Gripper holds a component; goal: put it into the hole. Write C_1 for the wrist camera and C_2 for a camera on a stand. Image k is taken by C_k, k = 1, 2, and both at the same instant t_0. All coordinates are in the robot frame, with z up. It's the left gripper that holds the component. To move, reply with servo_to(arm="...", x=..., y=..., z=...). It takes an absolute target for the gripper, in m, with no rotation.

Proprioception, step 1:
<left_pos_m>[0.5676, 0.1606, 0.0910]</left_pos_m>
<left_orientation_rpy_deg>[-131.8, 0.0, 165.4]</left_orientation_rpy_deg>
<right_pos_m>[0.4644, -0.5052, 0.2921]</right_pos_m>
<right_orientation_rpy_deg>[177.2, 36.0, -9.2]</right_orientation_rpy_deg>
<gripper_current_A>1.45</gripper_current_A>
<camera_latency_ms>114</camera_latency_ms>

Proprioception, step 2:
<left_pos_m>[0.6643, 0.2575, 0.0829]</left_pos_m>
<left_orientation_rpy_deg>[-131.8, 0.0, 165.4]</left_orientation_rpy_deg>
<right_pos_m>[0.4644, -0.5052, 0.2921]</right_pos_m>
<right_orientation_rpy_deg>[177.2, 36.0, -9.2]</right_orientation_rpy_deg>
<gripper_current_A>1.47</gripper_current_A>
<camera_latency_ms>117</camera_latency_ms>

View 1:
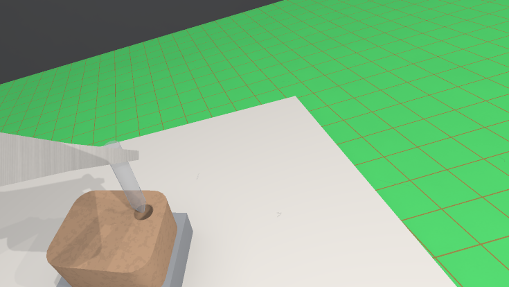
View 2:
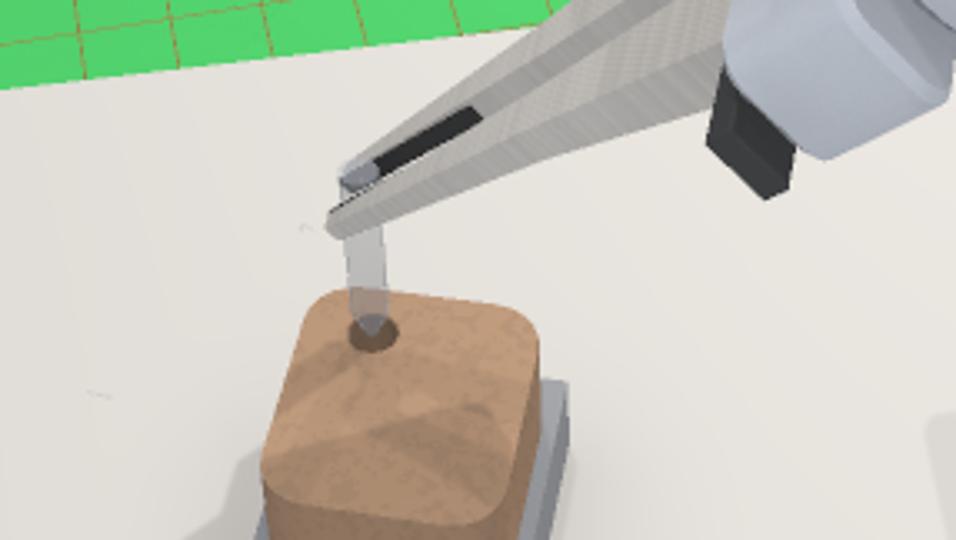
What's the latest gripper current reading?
1.47 A
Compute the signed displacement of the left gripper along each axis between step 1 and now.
[0.0967, 0.0969, -0.0081]
